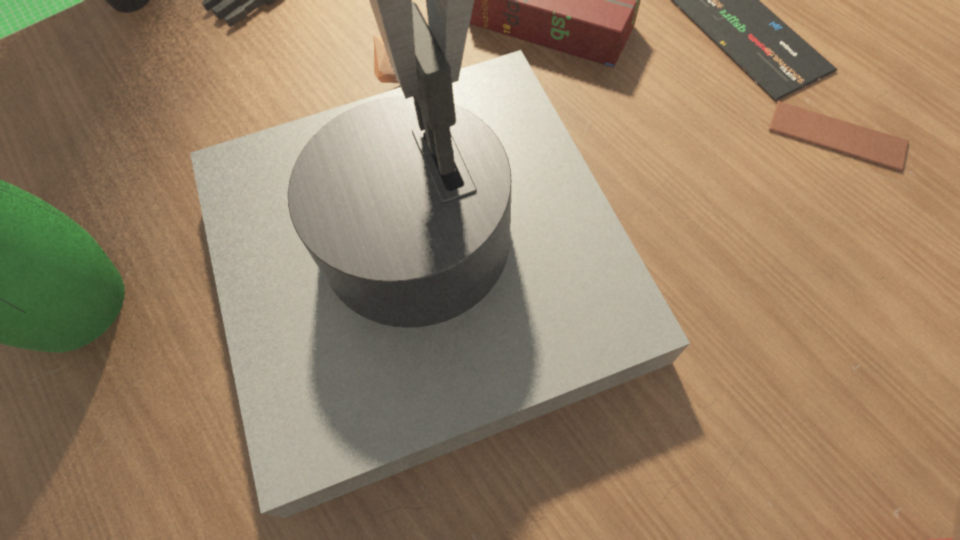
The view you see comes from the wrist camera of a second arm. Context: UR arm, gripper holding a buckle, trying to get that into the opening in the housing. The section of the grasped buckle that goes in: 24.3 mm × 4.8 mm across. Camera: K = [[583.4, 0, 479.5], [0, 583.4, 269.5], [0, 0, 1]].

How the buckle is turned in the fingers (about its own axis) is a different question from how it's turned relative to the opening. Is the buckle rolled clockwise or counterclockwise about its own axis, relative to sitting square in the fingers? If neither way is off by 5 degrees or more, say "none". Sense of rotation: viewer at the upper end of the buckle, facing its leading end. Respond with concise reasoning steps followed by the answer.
Across its leading end, its midline runs from x=429, y=150 to x=443, y=145
Square in the fingers, that would run from x=429, y=150 to x=443, y=145
So it's rolled about 0°
Answer: none

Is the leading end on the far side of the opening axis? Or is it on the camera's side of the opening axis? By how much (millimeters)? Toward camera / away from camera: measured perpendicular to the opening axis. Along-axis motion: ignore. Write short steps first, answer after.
Leading end at x=436, y=147, opening at x=443, y=158
Gap along the axis ≈ 2.3 mm
Pushed straight in, it lands at x=437, y=152
Its miss has a component of 7.0 px away from the camera
Scale that way ≈ 2.46 px/mm
Offset = 7.0 / 2.46 = 2.8 mm
Answer: 2.8 mm to the far side

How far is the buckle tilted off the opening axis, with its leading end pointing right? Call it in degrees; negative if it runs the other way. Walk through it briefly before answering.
Leading end at x=436, y=147
30 mm back along its center line: x=425, y=79
If it were straight, that would be at x=425, y=79
The difference has a component of 0.0 px right
At about 3.59 px/mm, that's 0.0 / 3.59 = 0.0 mm
Its upper end leans asin(0.0 / 30) = 0° that way
Answer: 0
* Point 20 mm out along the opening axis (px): x=437, y=117
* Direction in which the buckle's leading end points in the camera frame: [0.03, 0.44, 0.90]
